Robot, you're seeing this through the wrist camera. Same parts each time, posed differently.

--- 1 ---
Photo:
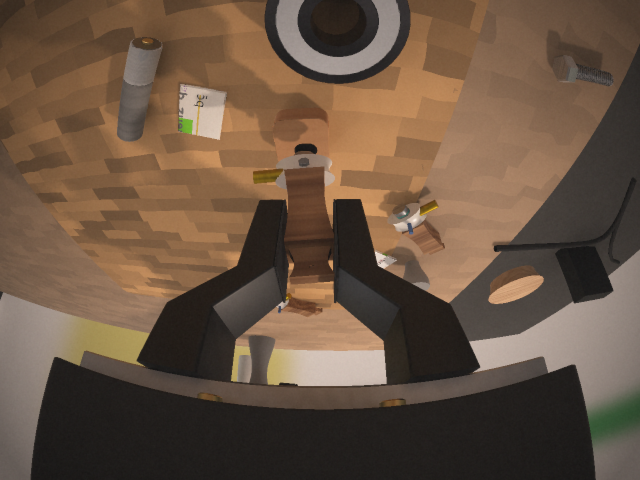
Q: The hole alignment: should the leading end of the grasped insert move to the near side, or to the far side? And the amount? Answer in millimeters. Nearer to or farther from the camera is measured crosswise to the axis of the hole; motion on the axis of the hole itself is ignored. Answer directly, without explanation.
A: 2.0 mm to the far side

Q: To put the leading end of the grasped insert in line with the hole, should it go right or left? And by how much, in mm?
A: 0.7 mm right

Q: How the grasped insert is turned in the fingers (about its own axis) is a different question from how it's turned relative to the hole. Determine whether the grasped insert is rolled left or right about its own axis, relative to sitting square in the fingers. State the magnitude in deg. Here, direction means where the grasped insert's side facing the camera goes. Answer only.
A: 0 deg

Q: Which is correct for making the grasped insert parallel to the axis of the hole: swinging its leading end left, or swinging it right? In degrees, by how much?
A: 5 deg right

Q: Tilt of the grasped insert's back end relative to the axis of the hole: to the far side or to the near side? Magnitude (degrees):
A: 1 deg to the near side

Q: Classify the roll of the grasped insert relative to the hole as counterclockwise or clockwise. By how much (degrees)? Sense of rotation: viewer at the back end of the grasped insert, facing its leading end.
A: 1 deg clockwise
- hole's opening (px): (305, 150)

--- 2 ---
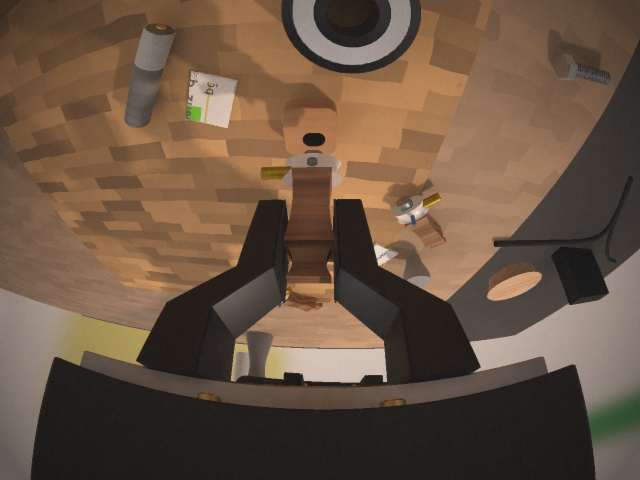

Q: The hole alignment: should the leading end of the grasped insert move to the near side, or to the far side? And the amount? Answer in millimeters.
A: 0.0 mm

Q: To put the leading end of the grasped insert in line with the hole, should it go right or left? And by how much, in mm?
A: 0.0 mm

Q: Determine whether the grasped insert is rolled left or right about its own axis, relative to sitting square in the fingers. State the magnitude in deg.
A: 0 deg

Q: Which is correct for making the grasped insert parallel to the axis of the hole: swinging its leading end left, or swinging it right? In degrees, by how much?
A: 0 deg

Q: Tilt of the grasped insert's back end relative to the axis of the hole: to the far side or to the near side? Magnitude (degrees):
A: 0 deg

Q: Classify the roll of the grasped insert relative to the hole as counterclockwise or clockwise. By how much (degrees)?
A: 0 deg
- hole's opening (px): (313, 139)

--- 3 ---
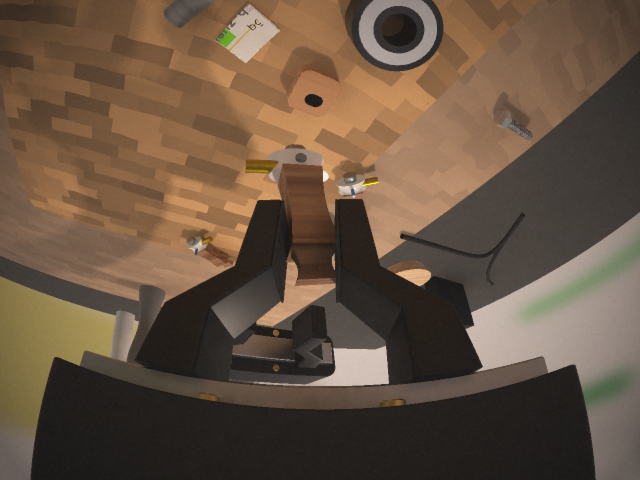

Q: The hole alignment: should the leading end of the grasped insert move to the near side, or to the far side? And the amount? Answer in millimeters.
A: 3.1 mm to the far side

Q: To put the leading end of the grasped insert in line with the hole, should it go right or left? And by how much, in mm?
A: 10.3 mm right

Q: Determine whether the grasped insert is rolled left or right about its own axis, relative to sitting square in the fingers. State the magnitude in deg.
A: 16 deg right

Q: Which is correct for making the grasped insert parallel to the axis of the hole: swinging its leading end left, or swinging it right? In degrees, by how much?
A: 6 deg right

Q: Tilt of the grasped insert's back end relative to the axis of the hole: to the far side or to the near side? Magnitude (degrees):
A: 4 deg to the far side

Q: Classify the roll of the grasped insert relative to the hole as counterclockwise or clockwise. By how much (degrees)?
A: 13 deg counterclockwise
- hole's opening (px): (313, 100)

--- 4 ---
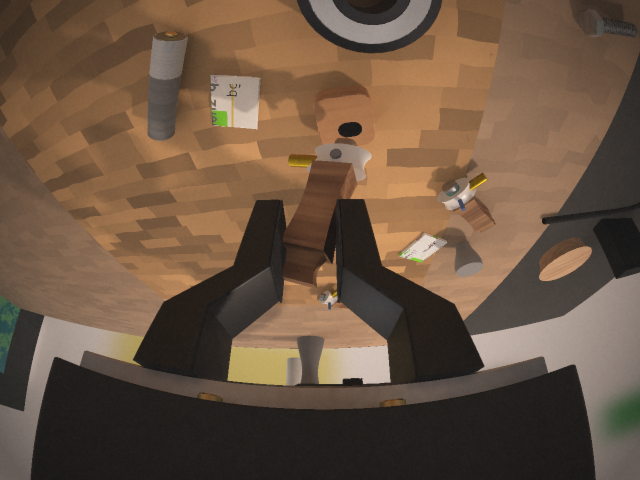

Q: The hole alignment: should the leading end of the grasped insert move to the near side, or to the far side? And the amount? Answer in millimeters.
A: 0.8 mm to the far side

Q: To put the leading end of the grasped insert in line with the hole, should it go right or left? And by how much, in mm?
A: 2.5 mm right

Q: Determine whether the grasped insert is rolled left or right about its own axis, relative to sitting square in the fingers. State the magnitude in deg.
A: 14 deg left

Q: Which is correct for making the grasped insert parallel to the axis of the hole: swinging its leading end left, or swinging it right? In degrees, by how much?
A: 19 deg left

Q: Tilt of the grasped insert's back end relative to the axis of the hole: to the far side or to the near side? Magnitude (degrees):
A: 10 deg to the far side

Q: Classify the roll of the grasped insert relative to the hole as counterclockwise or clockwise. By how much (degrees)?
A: 2 deg counterclockwise
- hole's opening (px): (350, 129)

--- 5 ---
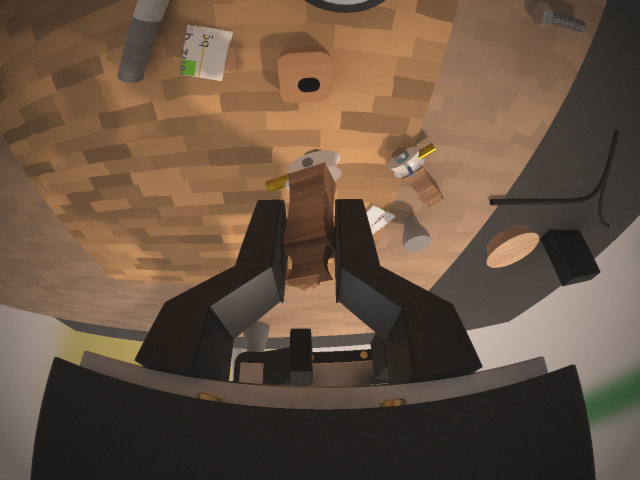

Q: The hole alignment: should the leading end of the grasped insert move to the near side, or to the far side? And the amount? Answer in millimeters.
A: 20.7 mm to the near side

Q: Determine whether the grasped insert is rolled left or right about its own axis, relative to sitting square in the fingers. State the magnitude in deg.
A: 21 deg left

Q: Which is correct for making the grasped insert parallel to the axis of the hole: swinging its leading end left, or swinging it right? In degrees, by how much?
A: 4 deg left

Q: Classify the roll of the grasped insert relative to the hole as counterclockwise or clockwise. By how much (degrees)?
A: 21 deg counterclockwise
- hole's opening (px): (308, 85)

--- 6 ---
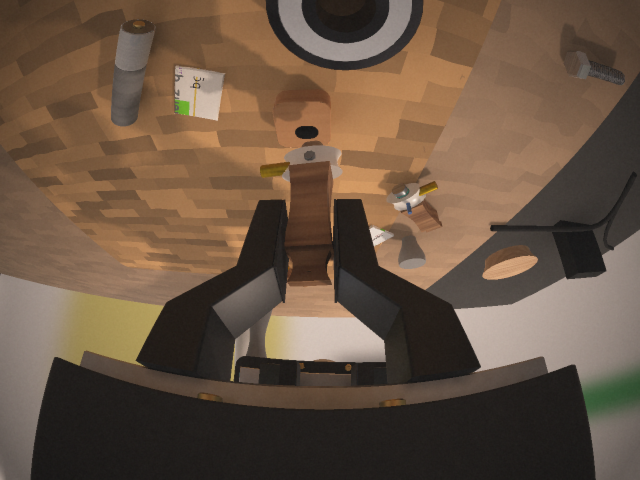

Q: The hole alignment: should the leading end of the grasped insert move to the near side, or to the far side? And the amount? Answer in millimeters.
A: 1.4 mm to the far side

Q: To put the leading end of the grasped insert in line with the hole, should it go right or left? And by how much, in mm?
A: 2.8 mm left

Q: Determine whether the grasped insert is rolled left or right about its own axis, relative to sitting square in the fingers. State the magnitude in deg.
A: 7 deg left

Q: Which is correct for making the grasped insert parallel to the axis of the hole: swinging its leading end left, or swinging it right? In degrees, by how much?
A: 0 deg

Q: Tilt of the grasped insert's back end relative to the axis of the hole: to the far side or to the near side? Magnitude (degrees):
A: 0 deg

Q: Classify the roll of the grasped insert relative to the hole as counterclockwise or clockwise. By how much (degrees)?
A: 7 deg counterclockwise
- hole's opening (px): (306, 132)

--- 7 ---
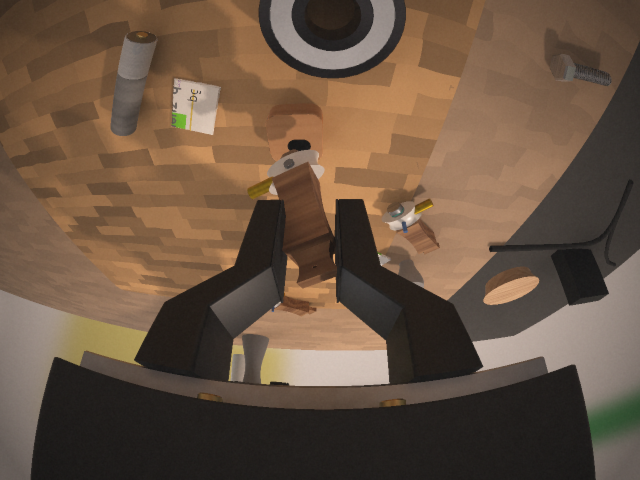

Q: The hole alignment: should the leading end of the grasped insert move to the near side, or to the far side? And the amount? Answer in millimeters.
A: 0.0 mm

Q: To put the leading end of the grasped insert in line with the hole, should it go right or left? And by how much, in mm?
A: 3.1 mm right

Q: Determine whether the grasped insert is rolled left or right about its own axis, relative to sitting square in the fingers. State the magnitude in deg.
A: 20 deg left

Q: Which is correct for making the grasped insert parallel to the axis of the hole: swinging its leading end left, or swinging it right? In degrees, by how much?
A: 12 deg right

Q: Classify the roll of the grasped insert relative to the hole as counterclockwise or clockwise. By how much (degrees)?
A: 20 deg counterclockwise
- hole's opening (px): (299, 146)

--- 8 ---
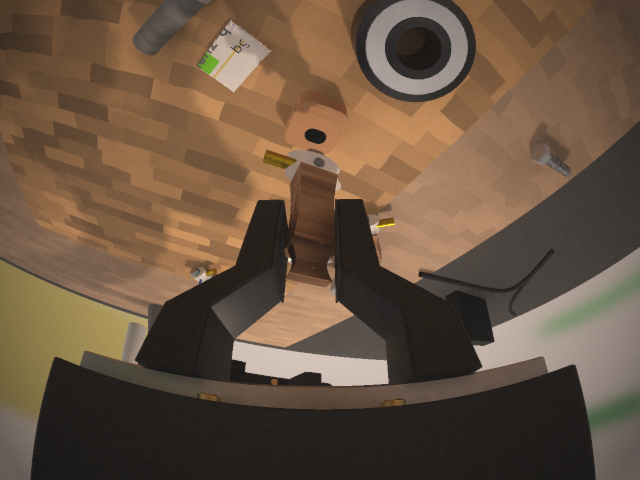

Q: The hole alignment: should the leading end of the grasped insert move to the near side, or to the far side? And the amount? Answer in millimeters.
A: 0.1 mm to the near side

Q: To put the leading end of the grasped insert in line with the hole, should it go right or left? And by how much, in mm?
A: 0.1 mm right

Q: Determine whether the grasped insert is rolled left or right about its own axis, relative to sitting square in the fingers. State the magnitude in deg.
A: 25 deg right

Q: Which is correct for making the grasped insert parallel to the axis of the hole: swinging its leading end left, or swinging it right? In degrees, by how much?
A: 0 deg

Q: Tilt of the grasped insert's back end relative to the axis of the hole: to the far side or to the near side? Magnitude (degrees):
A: 0 deg

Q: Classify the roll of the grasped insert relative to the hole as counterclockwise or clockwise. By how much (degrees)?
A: 0 deg
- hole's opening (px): (315, 136)
